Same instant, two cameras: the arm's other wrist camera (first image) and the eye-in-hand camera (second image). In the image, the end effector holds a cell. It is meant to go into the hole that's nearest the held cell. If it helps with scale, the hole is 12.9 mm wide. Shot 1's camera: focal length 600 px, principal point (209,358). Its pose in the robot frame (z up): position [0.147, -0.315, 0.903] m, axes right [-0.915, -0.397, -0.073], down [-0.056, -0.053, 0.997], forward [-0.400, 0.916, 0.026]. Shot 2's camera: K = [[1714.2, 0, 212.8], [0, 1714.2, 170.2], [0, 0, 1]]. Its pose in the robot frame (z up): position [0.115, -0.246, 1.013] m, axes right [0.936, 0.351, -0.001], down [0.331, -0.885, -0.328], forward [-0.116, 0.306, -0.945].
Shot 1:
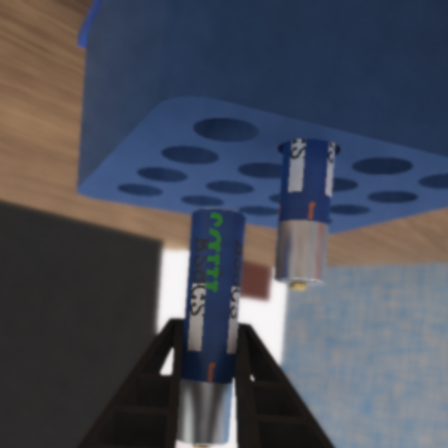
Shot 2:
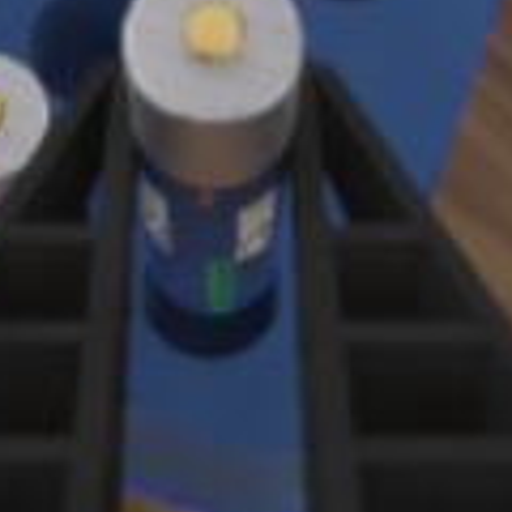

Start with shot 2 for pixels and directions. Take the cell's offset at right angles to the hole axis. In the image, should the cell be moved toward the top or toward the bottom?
Top

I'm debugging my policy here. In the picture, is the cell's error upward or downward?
Downward
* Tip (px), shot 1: (219,214)
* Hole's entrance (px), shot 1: (226,130)
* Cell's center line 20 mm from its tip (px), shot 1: (211,318)
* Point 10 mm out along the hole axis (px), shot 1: (222,182)
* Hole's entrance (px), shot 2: (210,290)
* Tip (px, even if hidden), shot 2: (213,252)
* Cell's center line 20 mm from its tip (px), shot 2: (213,172)
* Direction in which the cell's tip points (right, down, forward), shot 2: [0.00, 0.33, 0.94]
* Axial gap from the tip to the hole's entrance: 16.4 mm
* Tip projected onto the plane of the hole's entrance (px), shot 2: (213,303)
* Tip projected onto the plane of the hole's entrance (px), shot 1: (225,128)
